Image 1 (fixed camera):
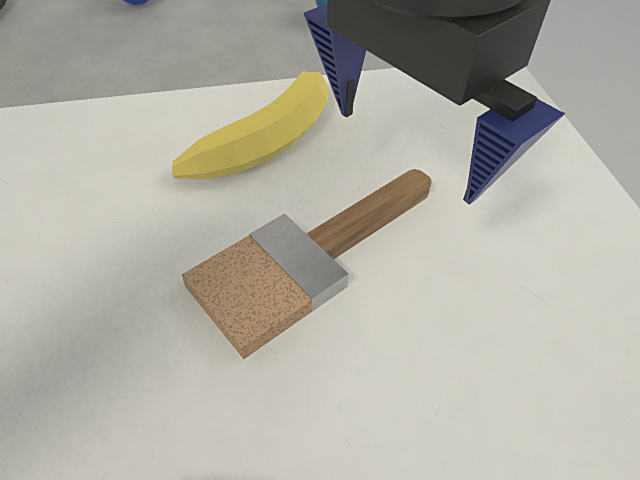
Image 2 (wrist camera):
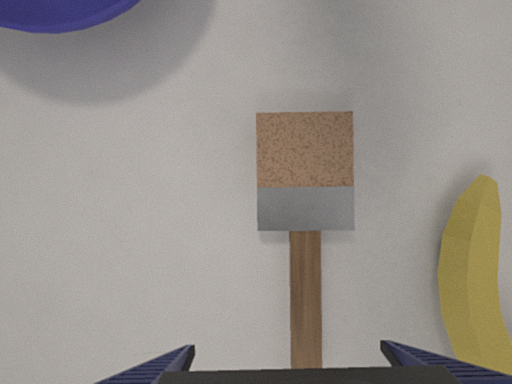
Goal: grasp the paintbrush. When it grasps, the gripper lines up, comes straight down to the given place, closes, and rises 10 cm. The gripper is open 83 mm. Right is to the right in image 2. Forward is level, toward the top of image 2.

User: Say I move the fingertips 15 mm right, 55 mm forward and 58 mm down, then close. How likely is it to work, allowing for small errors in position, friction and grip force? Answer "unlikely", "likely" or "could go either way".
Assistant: likely

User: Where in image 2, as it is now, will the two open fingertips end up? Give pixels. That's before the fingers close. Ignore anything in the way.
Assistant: (237, 218) and (372, 214)

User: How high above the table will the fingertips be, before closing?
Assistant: 6 mm
